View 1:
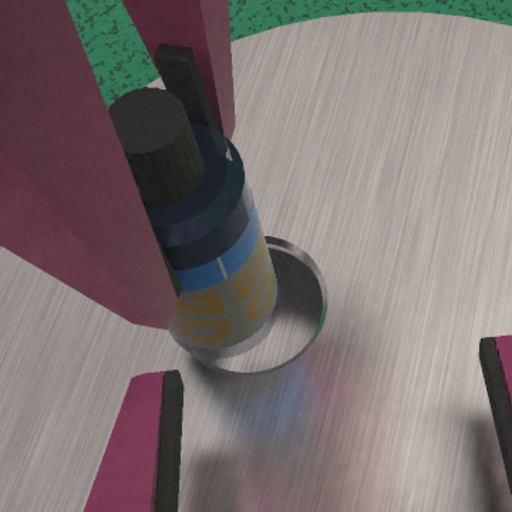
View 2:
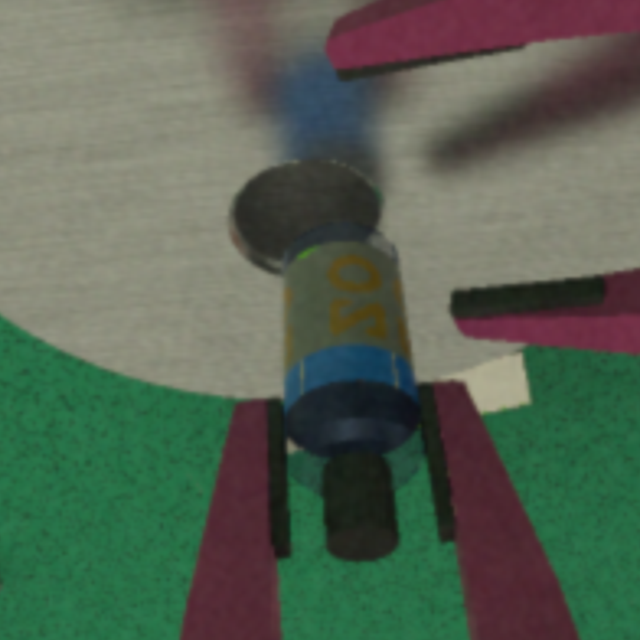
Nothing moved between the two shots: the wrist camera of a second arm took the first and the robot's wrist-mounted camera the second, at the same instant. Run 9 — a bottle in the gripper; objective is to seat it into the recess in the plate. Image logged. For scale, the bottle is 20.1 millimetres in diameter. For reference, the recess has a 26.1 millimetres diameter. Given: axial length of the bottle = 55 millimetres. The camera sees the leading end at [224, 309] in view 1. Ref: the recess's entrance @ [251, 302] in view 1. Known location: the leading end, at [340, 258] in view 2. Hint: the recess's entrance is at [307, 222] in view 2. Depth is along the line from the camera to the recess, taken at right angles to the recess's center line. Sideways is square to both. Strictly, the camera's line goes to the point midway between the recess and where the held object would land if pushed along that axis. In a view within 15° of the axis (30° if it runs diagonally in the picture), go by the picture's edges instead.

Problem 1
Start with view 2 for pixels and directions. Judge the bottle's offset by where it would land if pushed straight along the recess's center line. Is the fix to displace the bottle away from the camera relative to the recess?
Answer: No

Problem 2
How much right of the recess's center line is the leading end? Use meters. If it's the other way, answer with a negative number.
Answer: +0.0051
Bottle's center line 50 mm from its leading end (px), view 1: [154, 144]
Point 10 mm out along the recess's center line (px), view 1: [242, 279]
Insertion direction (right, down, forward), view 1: [0.03, 0.47, 0.88]
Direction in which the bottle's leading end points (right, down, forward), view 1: [0.02, 0.48, 0.88]
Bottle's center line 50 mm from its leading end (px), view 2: [359, 512]
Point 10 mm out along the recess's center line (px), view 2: [310, 262]
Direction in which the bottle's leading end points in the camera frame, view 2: [-0.10, -0.70, 0.70]
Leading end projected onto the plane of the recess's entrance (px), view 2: [337, 229]
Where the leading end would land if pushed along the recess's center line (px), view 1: [231, 326]
